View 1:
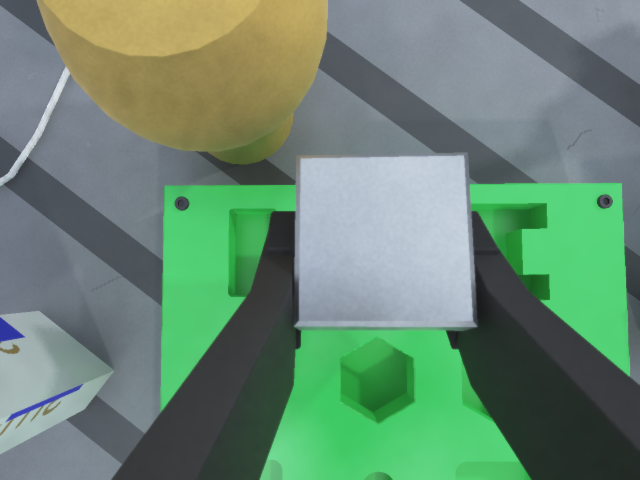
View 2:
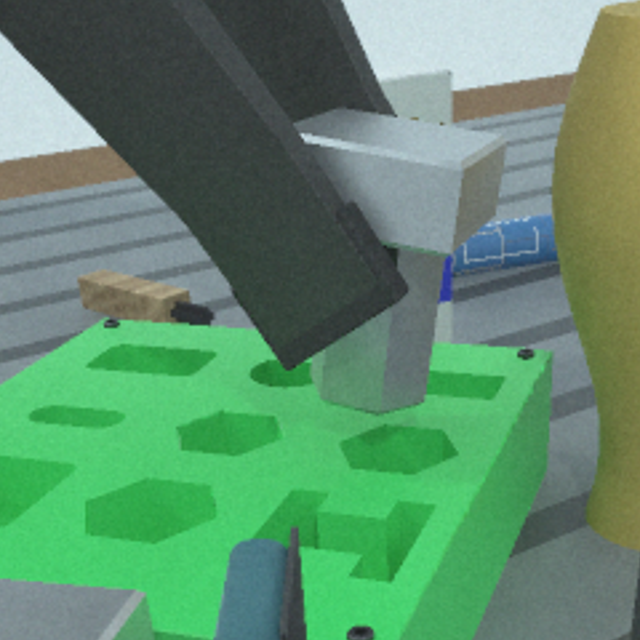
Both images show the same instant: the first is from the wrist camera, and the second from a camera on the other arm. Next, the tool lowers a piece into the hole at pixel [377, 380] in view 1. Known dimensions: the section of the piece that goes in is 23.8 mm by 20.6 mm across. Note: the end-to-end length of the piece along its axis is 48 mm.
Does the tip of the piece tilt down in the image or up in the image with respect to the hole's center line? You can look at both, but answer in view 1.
down
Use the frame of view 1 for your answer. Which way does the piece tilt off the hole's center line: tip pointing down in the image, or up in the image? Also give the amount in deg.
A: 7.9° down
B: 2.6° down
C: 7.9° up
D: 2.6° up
A
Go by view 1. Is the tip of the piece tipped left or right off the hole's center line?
right
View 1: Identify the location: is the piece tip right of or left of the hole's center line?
left
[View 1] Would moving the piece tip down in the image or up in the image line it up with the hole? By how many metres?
down, 0.0298 m
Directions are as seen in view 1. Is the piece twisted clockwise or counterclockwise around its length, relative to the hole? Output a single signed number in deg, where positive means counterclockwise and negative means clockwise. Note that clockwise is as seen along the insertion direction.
-0.2
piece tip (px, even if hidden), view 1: [373, 274]
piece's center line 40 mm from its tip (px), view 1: [381, 244]
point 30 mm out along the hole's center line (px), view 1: [389, 402]
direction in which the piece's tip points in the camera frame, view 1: [0.06, 0.21, 0.98]
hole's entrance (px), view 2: [230, 431]
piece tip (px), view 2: [366, 393]
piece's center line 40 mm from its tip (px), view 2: [389, 179]
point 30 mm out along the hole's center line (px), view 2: [213, 287]
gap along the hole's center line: 0.0103 m
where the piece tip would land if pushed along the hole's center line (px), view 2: [368, 441]
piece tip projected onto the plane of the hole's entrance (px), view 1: [370, 275]
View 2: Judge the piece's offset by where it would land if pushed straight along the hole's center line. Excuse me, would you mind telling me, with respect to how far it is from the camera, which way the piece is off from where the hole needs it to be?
Too near the camera
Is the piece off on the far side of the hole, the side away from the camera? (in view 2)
No
